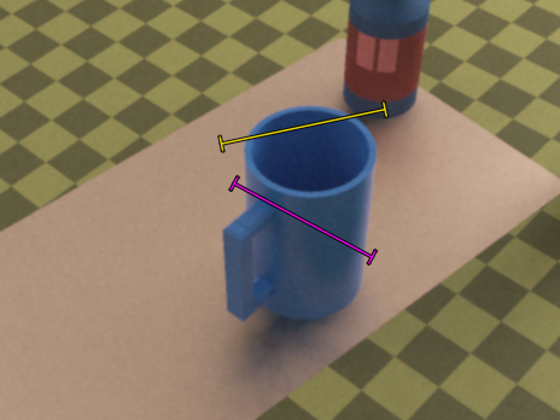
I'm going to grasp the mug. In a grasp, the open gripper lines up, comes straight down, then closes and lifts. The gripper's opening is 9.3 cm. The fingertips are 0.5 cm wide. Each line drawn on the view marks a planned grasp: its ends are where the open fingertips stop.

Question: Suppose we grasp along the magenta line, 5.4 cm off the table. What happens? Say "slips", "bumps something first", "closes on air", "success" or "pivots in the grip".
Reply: success
